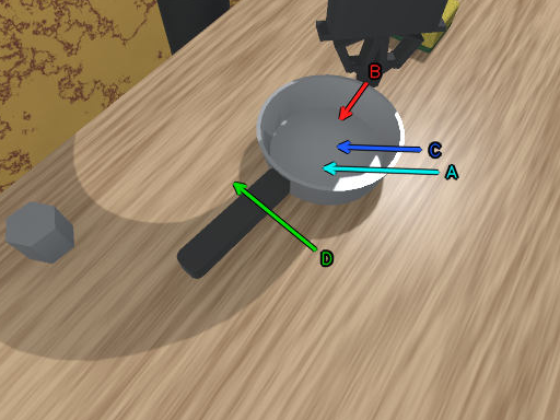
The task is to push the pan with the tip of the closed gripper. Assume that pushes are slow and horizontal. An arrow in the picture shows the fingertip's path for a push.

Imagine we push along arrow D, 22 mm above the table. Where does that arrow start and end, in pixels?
From (314, 249) to (235, 184)

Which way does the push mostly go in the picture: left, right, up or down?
left

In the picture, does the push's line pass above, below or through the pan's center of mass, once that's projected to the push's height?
Below it

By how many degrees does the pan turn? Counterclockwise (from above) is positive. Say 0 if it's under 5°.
-27
